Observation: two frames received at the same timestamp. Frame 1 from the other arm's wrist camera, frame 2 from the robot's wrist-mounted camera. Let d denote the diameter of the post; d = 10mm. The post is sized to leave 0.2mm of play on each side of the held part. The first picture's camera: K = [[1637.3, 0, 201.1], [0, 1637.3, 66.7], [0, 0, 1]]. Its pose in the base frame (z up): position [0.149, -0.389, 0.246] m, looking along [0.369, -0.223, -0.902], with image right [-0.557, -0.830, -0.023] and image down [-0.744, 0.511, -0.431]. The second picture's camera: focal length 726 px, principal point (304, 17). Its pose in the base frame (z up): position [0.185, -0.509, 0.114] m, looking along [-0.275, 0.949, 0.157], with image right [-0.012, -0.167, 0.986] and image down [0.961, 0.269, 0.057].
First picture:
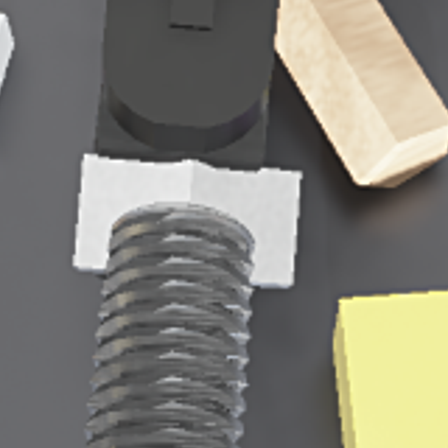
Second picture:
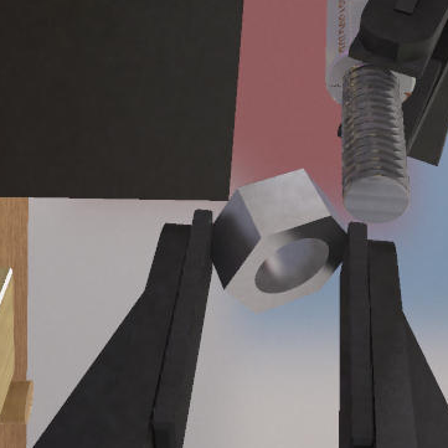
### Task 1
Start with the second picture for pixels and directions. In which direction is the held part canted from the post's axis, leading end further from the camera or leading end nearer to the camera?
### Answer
Nearer

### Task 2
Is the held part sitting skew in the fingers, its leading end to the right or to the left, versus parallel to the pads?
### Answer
Left

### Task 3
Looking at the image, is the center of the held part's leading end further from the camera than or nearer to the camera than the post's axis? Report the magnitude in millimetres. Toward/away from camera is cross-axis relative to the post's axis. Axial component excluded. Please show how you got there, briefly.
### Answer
The second picture: leading end at (267, 216), post at (376, 202)
The first picture: leading end at (182, 278), post at (182, 235)
Let g be the gap along the axis, d the offset away from the second picture's camera, and s the offset to the right in the second picture
s ≈ -15.1 mm
In the second picture it looks 1.4 mm out along the axis: 0.76 g + 0.65 d + 0.06 s = 1.4
In the first picture it looks 0.3 mm across the axis (right is positive): -1.0 d + 0.07 s = 0.3
Solving: g = 4.2 mm, d = -1.4 mm
Answer: 1.4 mm nearer
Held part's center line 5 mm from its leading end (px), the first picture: (188, 212)
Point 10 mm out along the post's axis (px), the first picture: (194, 108)
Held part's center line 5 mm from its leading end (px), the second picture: (281, 244)
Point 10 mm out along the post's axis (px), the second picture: (379, 262)
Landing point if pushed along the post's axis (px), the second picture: (269, 192)
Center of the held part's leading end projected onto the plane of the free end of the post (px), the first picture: (177, 329)
